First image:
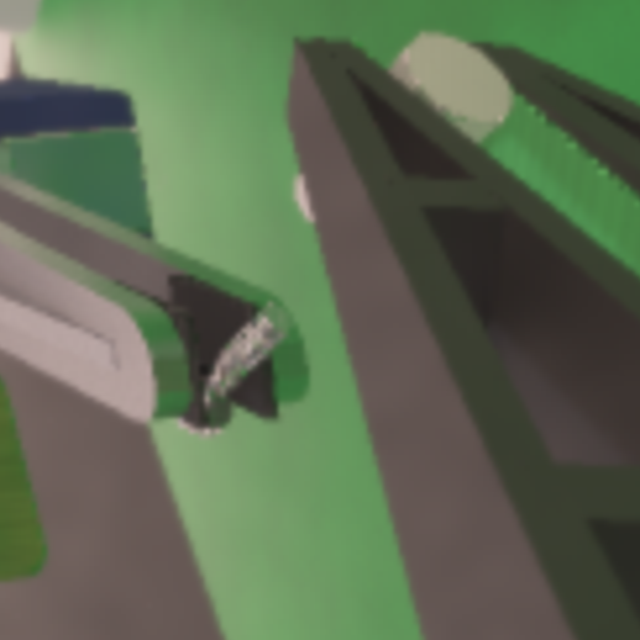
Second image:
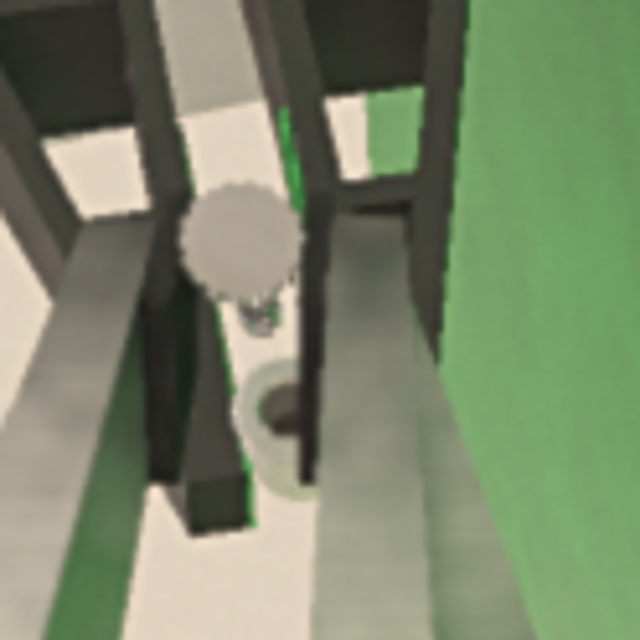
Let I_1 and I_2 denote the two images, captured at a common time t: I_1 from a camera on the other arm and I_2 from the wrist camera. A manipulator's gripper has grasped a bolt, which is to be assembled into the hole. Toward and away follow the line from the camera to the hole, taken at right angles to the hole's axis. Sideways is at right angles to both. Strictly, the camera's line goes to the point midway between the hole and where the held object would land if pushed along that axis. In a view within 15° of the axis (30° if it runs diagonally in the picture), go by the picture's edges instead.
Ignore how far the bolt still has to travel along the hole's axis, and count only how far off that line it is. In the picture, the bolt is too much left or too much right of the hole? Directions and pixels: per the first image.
Too much right

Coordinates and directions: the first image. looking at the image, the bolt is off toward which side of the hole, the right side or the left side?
the right side

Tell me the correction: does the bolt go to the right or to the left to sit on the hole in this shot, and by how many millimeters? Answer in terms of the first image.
To the left, 3 millimeters

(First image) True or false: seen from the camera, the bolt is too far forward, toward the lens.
True

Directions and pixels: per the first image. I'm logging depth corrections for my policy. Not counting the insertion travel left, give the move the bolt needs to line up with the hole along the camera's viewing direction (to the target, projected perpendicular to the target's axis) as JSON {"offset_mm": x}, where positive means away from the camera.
{"offset_mm": 3}
